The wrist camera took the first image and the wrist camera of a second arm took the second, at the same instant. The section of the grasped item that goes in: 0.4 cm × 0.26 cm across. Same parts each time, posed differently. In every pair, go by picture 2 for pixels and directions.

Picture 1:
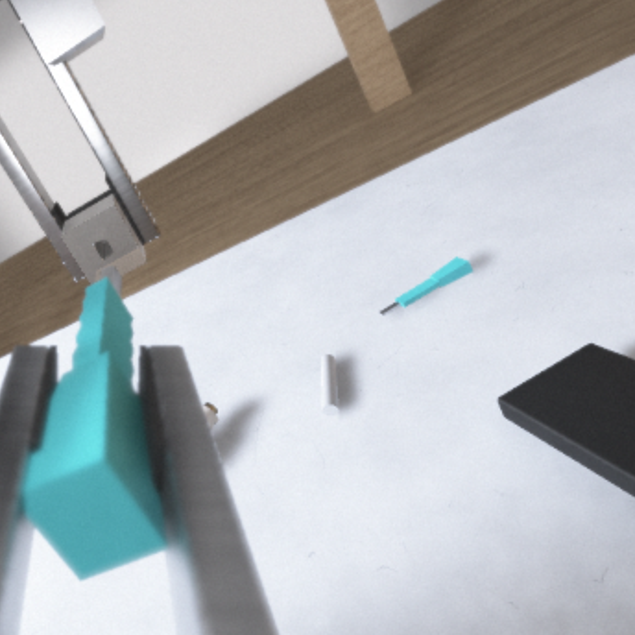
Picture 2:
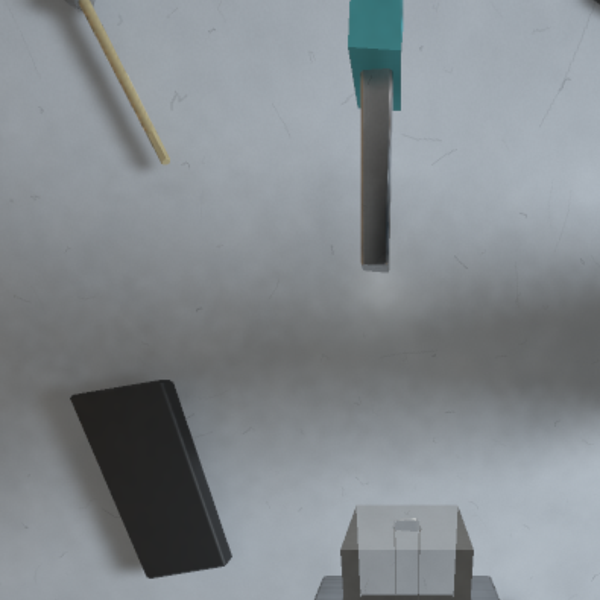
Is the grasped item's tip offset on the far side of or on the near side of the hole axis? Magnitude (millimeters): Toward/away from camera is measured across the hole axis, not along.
1.6 mm to the near side
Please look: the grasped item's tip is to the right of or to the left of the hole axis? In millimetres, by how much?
3.1 mm left
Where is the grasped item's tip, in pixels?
(375, 268)

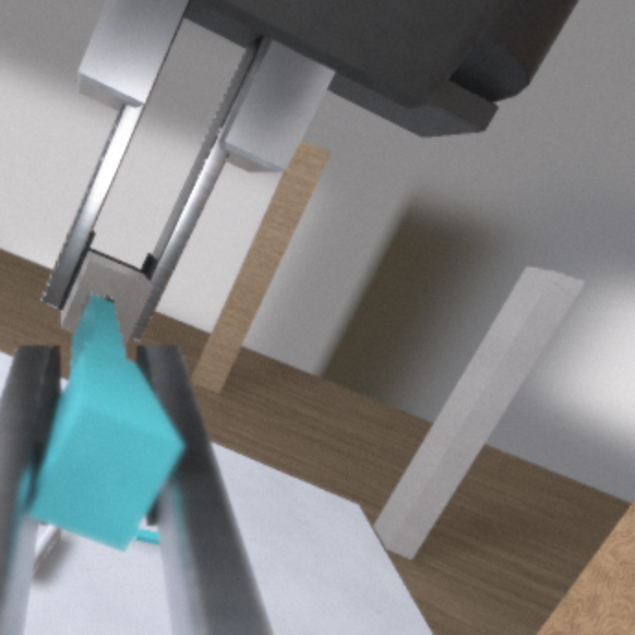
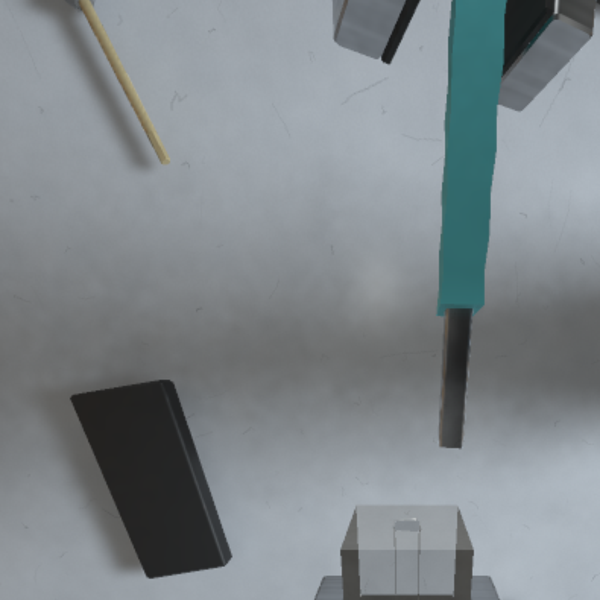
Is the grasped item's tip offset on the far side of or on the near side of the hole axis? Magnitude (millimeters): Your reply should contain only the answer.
1.5 mm to the near side
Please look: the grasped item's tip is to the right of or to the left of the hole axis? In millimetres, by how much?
4.9 mm right
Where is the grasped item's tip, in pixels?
(449, 445)

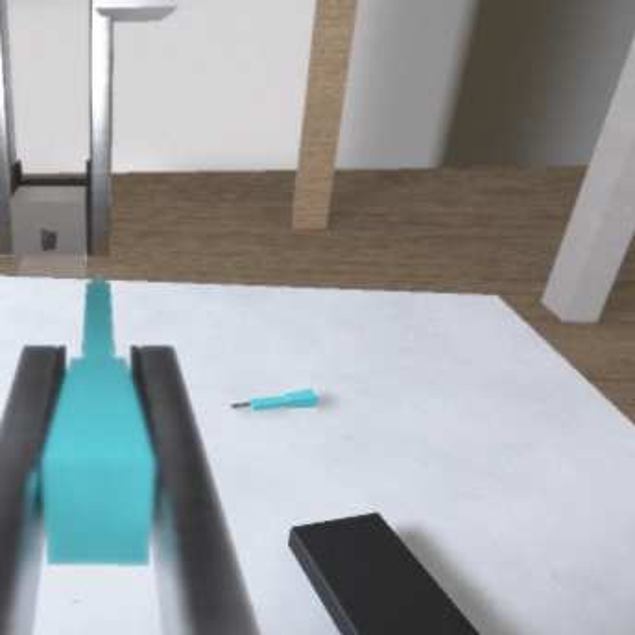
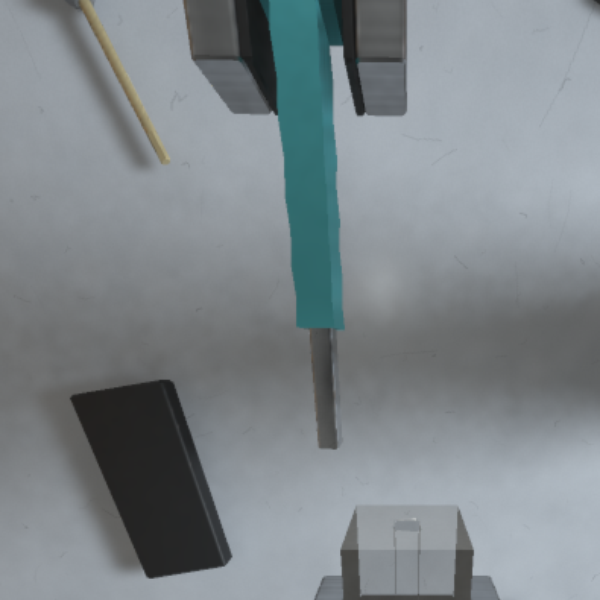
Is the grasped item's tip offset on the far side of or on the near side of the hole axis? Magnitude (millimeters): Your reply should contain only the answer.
5.8 mm to the far side
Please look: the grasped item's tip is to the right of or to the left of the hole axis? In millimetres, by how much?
9.3 mm left
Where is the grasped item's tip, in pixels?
(330, 446)

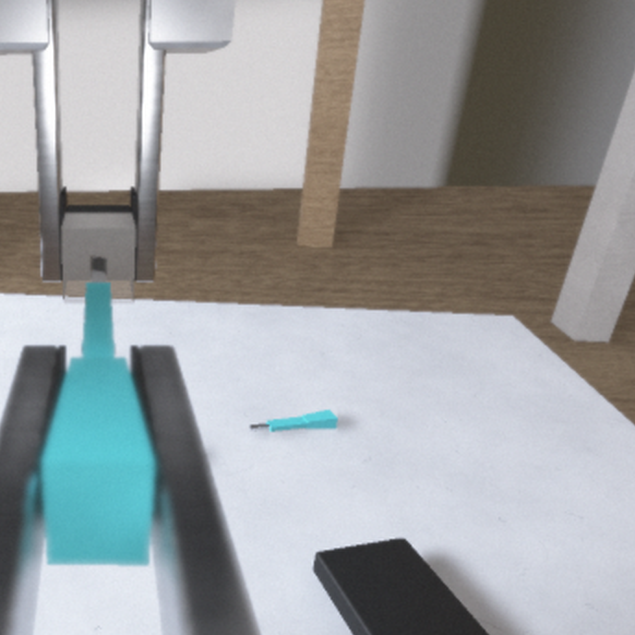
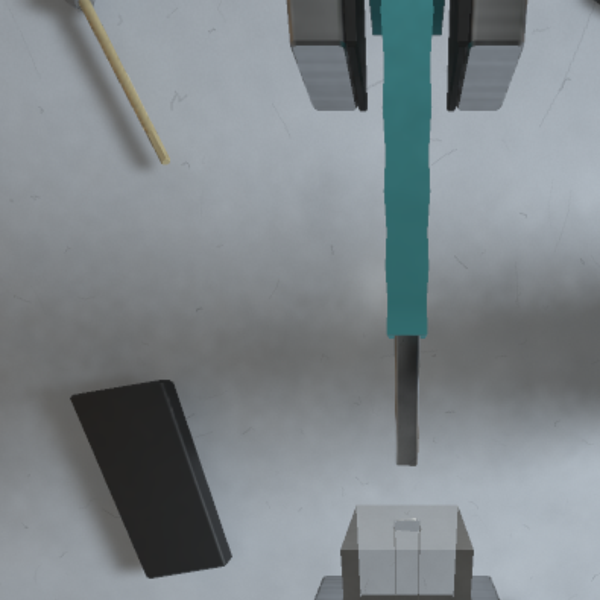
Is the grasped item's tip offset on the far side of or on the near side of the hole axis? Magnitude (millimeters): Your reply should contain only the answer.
0.0 mm
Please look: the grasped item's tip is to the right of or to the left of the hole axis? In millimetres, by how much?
0.0 mm
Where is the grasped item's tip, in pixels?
(407, 462)

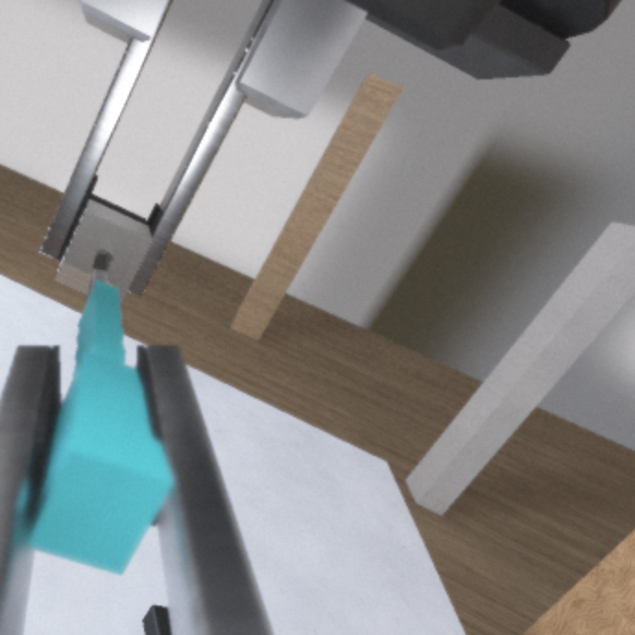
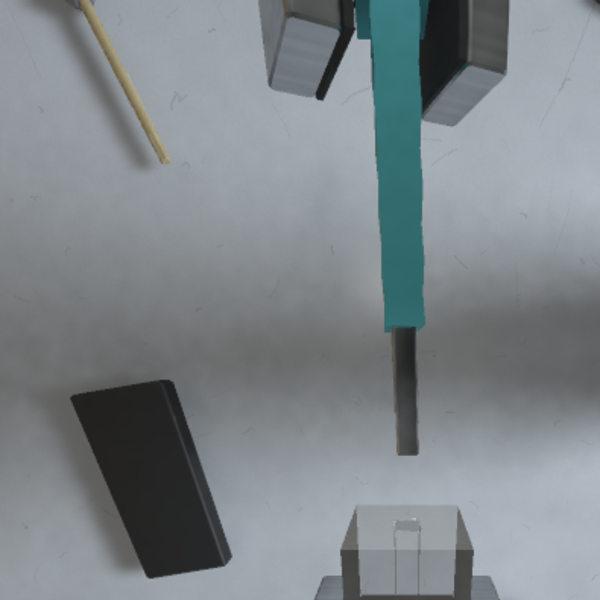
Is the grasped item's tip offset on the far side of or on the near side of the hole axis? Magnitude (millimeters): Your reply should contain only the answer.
1.4 mm to the far side
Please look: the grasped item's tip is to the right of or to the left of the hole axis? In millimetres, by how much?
0.1 mm right
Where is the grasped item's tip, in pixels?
(407, 453)
